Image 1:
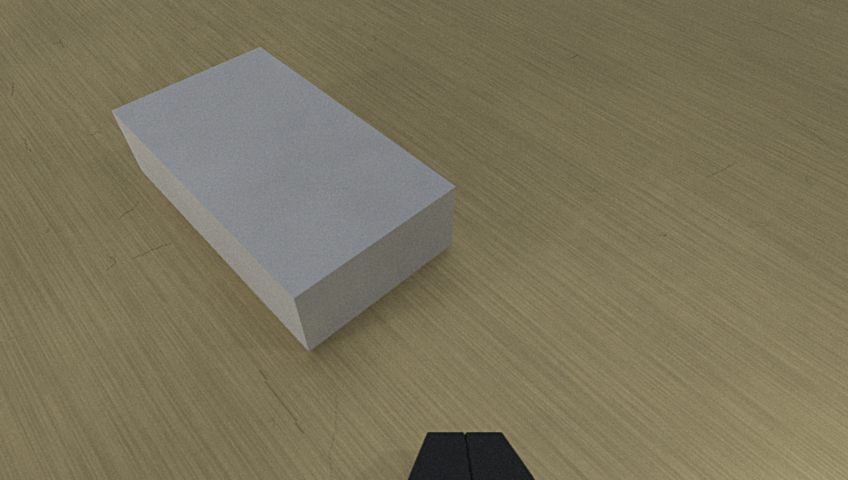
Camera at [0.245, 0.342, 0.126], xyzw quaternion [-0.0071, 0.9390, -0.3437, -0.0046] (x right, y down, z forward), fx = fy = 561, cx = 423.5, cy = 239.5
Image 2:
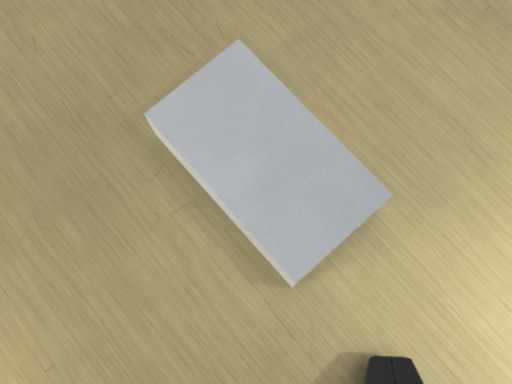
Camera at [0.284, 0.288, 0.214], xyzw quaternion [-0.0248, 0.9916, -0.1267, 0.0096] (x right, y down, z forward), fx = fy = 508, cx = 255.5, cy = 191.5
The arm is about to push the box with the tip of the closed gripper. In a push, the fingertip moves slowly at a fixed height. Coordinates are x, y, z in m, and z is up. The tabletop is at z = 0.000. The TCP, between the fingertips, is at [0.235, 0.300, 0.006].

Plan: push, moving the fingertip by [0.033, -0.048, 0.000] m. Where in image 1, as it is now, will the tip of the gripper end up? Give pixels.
[332, 271]

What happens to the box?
It slides along with almost no turn.

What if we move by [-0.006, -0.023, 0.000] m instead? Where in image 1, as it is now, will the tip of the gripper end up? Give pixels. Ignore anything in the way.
[485, 357]
